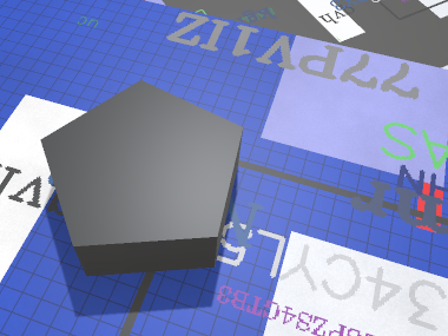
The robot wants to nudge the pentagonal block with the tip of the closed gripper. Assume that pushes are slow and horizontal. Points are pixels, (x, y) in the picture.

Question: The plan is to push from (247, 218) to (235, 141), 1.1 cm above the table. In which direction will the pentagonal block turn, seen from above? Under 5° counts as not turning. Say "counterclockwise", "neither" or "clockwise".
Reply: counterclockwise
